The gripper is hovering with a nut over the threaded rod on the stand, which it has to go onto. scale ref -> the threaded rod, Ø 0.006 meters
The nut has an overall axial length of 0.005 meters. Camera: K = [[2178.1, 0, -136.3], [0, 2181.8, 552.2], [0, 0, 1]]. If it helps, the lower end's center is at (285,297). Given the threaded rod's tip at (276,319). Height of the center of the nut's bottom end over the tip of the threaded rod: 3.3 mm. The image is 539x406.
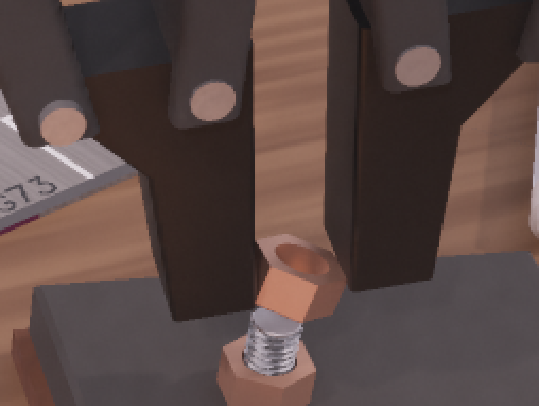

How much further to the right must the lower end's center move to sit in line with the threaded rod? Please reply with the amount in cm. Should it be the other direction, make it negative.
0.0
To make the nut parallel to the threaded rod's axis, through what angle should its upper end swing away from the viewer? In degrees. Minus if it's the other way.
-9
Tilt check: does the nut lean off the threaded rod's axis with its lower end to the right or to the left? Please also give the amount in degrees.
11 degrees left
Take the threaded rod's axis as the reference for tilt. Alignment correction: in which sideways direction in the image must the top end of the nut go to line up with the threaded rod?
Left
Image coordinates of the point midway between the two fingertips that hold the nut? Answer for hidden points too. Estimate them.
(290,264)
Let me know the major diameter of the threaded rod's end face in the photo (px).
52
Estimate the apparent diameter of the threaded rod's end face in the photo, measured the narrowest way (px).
30
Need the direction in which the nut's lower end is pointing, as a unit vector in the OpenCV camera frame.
[-0.26, 0.77, 0.58]
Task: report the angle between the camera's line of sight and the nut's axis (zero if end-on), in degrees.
65
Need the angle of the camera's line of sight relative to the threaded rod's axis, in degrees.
55
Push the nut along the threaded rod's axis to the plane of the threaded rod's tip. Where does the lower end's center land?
(280,321)
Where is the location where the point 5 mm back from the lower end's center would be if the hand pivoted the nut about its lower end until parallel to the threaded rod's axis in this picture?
(292,261)
